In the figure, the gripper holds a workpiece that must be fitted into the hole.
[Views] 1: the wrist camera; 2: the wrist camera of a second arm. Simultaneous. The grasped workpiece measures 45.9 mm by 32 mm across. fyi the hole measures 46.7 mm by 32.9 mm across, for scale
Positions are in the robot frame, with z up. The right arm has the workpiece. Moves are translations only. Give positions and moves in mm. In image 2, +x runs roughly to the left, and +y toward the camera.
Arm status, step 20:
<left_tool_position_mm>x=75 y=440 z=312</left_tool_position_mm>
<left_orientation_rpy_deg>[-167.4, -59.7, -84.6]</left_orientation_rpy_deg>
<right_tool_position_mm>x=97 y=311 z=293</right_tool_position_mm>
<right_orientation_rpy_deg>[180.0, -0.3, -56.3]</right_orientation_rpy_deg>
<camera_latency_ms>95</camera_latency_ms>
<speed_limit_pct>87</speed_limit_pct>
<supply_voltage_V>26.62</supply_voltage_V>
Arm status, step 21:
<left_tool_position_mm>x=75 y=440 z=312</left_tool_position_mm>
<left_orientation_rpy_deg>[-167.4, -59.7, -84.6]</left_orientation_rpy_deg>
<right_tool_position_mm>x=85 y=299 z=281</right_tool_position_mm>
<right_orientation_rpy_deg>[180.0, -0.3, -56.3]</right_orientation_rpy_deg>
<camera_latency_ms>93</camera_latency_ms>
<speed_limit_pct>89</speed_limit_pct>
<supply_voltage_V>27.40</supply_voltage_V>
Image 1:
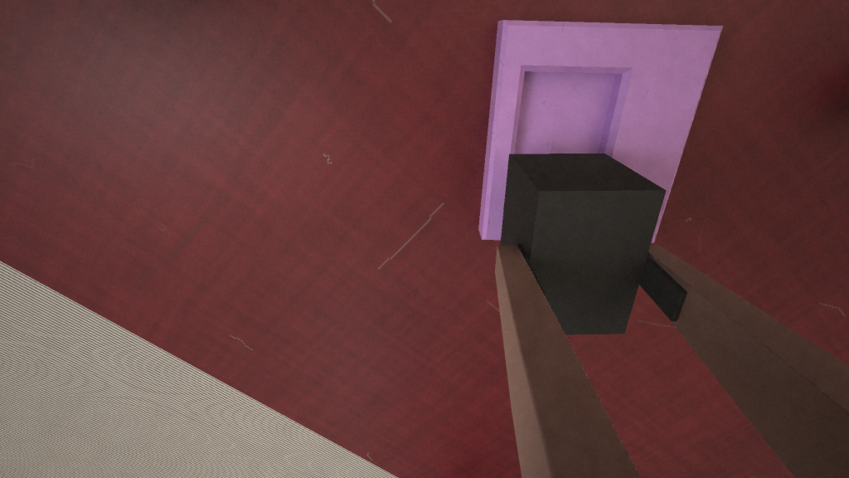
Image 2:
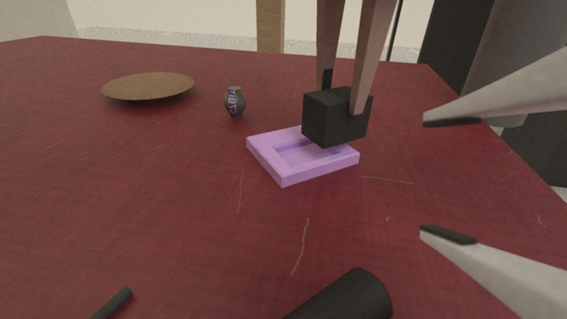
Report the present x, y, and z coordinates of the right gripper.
x=85 y=299 z=281

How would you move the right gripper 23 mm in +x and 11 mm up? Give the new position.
x=108 y=299 z=292
